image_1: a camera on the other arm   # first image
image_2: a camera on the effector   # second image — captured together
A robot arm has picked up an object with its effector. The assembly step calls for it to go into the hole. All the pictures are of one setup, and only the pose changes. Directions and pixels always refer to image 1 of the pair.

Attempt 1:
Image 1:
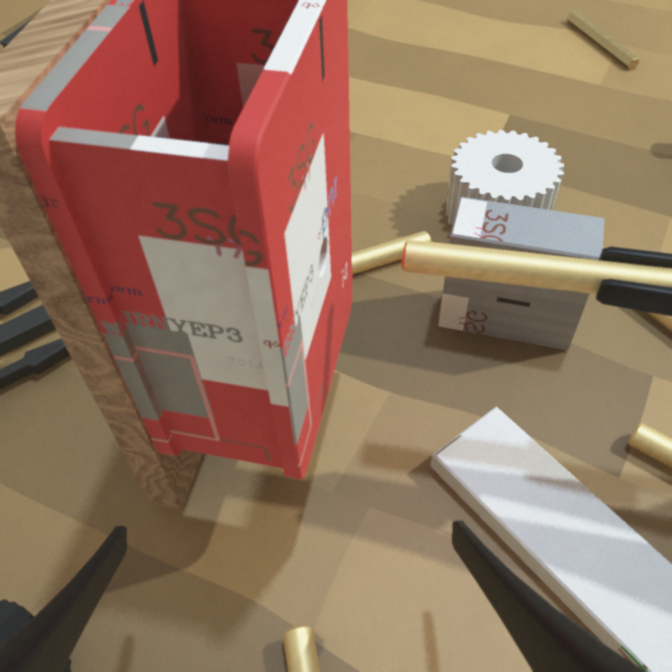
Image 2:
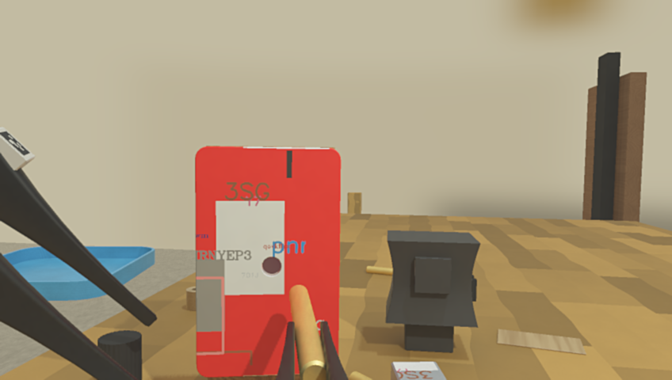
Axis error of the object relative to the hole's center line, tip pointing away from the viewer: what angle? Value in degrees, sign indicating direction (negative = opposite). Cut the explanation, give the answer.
-1.1
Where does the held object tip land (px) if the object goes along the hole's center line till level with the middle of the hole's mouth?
[335, 246]
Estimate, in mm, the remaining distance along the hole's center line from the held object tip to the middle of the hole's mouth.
15.0 mm

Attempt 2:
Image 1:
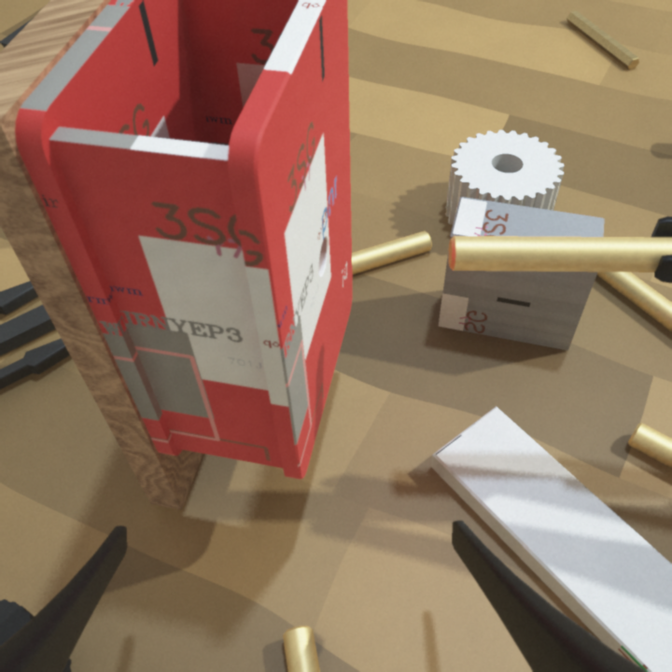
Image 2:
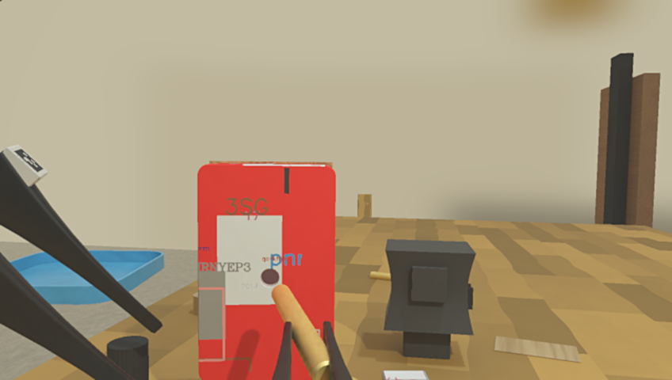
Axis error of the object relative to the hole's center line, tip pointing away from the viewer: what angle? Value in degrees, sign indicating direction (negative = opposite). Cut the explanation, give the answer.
-8.2
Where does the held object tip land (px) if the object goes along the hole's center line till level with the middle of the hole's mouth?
[329, 237]
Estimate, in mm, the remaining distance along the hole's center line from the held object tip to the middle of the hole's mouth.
25.0 mm
